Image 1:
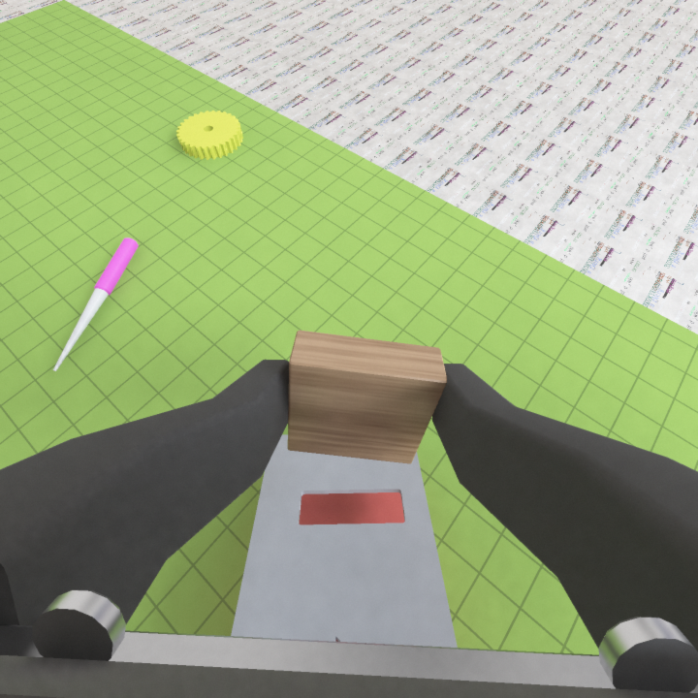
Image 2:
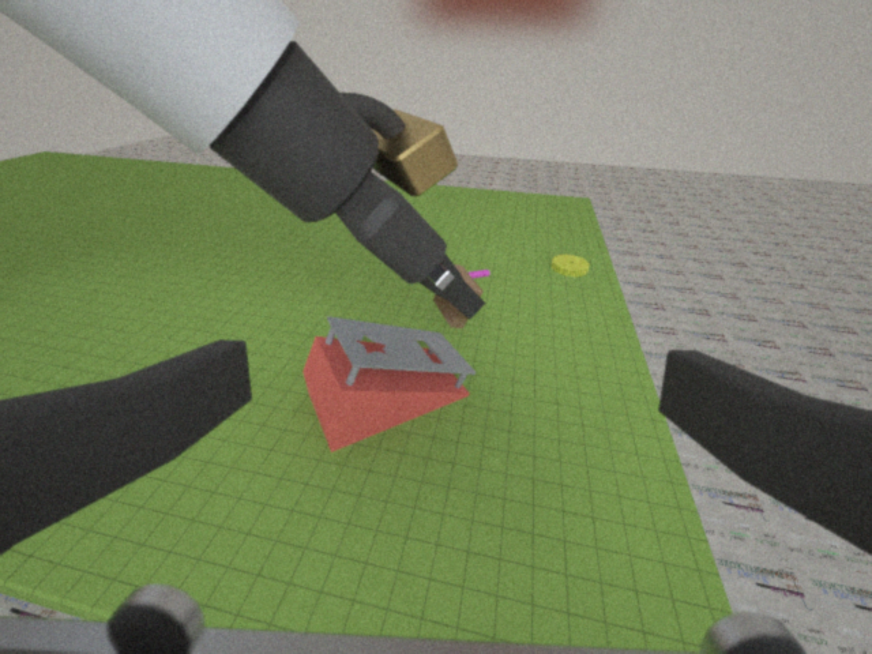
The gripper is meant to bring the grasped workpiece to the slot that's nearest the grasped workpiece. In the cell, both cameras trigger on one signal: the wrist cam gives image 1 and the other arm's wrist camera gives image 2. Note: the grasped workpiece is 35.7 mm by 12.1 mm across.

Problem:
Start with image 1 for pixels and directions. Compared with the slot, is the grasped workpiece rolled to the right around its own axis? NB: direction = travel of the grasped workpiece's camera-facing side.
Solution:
no
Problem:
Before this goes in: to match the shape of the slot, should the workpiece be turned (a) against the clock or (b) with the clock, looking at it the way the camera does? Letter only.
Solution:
a
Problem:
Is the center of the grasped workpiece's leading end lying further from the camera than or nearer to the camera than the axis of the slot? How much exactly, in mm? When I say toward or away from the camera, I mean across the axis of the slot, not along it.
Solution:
0.0 mm
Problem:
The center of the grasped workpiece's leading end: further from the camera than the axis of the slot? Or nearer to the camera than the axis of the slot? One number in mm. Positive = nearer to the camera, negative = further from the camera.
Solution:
0.0
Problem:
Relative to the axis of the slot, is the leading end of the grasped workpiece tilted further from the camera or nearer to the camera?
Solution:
further
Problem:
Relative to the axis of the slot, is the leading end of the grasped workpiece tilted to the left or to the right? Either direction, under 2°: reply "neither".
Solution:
left
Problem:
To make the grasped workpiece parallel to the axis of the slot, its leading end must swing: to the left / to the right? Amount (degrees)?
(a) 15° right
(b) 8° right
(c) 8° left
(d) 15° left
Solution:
b
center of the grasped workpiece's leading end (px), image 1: [350, 439]
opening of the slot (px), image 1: [351, 506]
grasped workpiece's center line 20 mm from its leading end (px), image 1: [360, 395]
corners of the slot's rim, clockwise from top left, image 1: [301, 490], [400, 488], [405, 522], [297, 525]
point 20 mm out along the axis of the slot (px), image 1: [351, 470]
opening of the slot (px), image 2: [429, 350]
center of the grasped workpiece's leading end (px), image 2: [447, 313]
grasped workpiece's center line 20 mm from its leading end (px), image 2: [458, 292]
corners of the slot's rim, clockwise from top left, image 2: [412, 337], [425, 338], [446, 364], [433, 363]
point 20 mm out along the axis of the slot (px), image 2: [439, 329]
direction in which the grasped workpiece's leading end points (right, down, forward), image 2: [-0.39, 0.77, 0.51]
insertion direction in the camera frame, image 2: [-0.42, 0.84, 0.36]
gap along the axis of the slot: 34.8 mm
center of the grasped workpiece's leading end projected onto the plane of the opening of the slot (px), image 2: [429, 350]
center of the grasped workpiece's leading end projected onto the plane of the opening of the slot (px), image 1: [351, 506]
